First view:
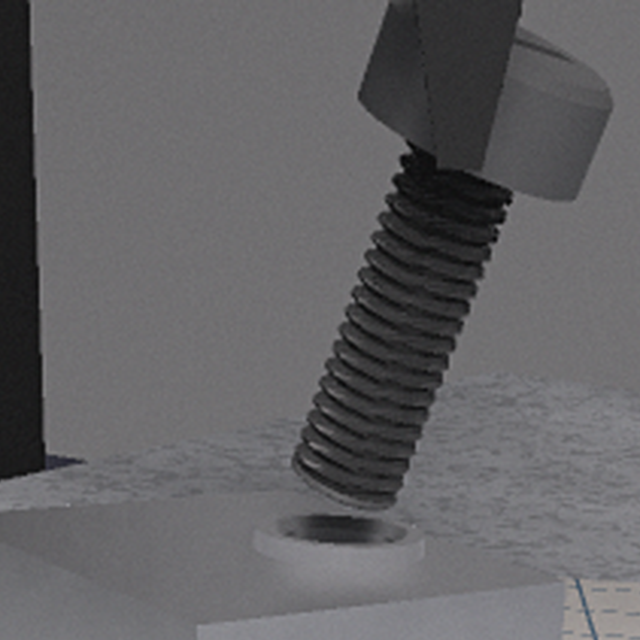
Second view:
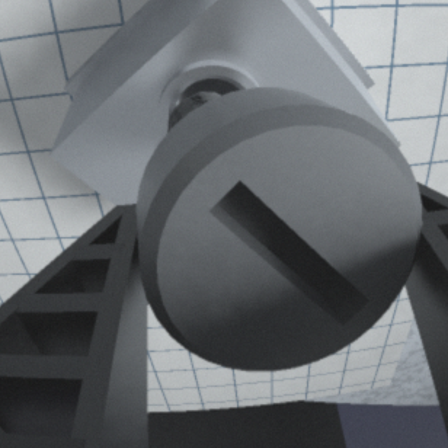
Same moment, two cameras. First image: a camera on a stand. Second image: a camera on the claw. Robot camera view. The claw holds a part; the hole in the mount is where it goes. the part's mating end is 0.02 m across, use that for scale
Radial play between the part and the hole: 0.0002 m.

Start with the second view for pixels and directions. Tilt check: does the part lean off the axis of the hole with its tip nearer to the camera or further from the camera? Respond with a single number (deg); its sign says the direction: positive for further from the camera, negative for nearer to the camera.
19.0
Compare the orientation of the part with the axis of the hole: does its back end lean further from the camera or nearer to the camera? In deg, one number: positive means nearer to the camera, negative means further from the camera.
19.0
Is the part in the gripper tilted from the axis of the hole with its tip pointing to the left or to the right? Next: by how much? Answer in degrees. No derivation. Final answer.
Left, 8.3°
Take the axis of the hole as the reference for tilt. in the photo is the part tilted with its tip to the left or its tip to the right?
left
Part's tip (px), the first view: (342, 484)
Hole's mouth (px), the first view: (339, 529)
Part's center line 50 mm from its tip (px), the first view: (445, 207)
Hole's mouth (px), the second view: (211, 114)
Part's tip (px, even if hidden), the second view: (203, 127)
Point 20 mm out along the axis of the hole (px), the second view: (214, 154)
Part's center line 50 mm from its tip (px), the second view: (246, 189)
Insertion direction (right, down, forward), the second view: [-0.08, -0.53, 0.84]
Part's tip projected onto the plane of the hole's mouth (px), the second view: (203, 114)
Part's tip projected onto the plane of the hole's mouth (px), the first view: (341, 526)
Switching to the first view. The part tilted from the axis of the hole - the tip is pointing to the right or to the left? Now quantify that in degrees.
Left, 18.2°
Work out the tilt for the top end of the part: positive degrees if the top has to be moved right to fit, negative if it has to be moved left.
-18.2°
